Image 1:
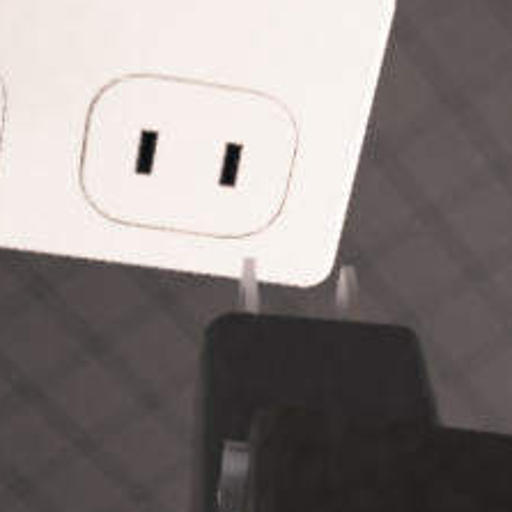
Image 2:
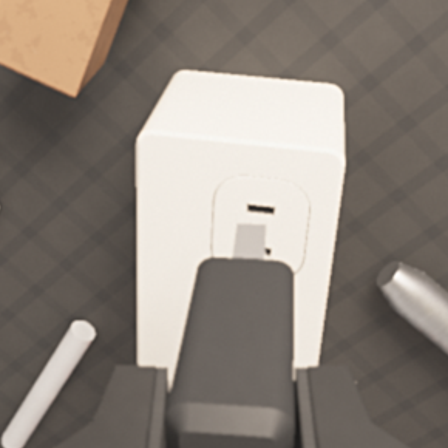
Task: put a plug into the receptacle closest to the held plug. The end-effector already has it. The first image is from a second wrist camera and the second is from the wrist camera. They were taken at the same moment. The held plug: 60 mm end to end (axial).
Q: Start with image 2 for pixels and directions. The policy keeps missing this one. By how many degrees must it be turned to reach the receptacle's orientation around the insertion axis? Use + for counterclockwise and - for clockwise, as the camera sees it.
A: -3°

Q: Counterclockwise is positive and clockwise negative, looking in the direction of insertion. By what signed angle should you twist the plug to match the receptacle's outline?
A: -3°

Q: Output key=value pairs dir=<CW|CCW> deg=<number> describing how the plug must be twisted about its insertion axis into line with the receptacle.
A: dir=CW deg=3

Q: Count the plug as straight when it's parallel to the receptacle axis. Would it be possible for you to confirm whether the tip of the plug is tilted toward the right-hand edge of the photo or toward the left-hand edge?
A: It is tilted toward the left-hand edge.

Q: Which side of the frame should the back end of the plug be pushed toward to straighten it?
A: Left

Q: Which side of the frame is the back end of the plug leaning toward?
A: Right

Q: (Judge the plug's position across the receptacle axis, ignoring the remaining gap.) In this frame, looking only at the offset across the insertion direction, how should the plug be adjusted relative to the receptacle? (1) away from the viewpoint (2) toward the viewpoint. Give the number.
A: 1
